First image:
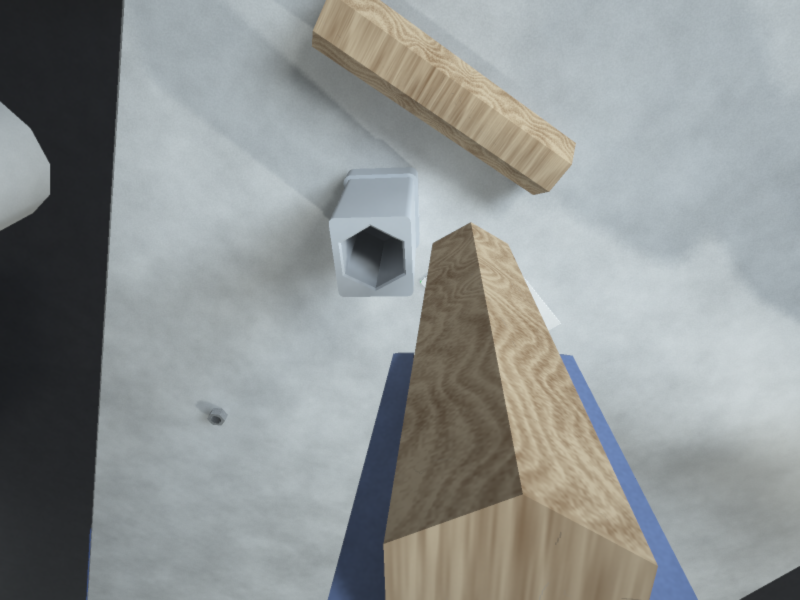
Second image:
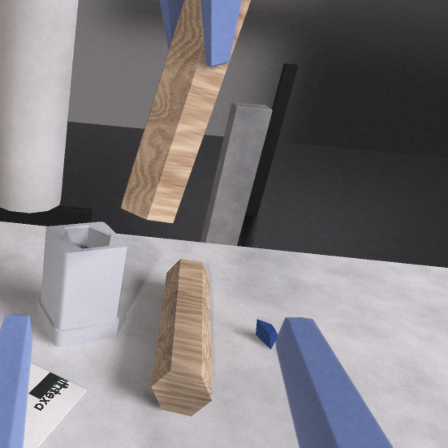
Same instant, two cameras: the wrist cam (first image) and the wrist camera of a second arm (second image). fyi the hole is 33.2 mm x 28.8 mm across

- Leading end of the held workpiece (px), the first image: (469, 264)
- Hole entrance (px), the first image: (372, 259)
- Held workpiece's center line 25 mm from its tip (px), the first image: (471, 285)
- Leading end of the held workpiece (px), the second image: (146, 211)
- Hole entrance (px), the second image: (85, 236)
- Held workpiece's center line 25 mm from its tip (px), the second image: (161, 167)
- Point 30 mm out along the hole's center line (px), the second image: (90, 191)
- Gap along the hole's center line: 33.7 mm
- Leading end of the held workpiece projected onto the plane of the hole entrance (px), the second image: (137, 266)
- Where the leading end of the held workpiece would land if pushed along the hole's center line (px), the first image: (463, 228)
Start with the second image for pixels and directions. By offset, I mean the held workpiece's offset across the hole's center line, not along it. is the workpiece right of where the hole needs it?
yes
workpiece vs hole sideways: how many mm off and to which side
33.1 mm, right
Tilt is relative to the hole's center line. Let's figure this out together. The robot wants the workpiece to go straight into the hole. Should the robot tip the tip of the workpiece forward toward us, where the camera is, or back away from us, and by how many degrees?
Back away from us, 8 degrees.
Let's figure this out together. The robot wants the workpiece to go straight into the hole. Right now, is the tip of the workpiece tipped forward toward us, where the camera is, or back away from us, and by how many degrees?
Forward toward us, 8 degrees.
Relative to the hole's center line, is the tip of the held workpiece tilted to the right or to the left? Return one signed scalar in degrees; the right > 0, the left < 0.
-9
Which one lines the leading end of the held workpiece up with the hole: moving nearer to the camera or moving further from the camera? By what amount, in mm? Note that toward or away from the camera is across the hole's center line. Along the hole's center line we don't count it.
30.0 mm further
